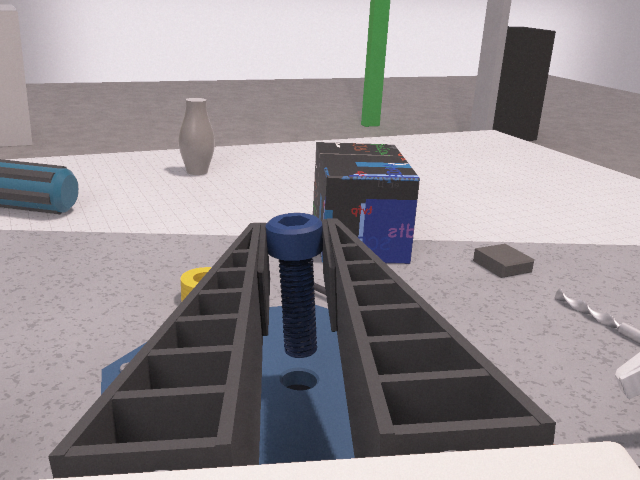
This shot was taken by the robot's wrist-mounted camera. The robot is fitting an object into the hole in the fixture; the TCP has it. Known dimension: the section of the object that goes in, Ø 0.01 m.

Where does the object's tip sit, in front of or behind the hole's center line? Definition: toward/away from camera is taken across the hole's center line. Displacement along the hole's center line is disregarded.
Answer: in front
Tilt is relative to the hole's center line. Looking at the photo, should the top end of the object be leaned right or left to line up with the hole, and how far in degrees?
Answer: Right, 5.1°
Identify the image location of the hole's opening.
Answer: (299, 378)
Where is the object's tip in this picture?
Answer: (300, 350)
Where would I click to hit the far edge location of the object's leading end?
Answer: (301, 341)
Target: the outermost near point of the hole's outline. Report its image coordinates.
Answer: (298, 388)
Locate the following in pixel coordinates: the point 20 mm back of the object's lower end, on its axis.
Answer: (297, 288)
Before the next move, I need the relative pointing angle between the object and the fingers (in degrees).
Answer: 90.0 degrees
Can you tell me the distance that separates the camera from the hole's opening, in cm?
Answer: 20.6 cm
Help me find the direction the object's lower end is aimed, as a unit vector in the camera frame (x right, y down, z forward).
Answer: [0.04, 0.93, 0.37]
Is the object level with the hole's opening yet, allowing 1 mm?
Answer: no
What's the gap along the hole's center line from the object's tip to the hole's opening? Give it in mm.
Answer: 11.0 mm
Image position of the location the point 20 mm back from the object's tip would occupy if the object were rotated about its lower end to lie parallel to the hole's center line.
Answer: (303, 289)
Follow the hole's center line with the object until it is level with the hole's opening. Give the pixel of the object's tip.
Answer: (299, 381)
